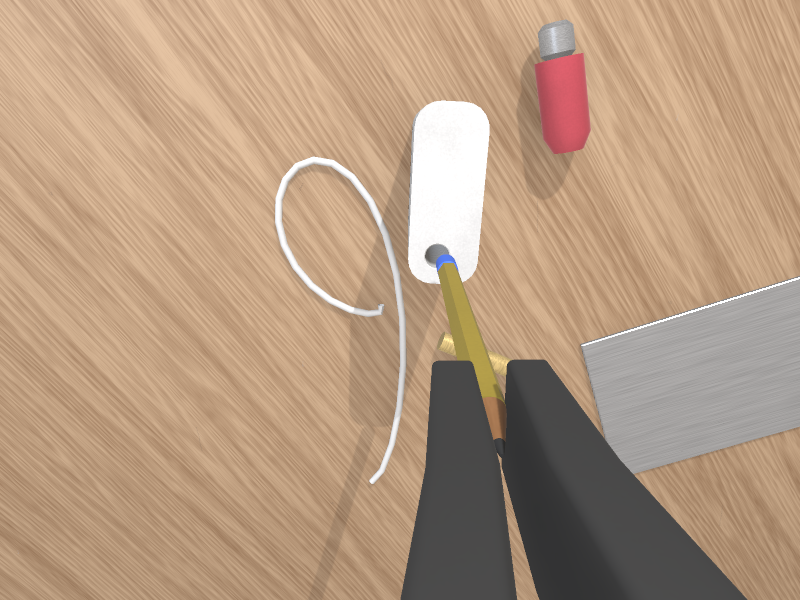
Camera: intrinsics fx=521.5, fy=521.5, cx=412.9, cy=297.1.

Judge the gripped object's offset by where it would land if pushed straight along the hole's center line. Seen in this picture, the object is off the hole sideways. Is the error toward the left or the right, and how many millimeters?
Toward the right, 2.5 mm
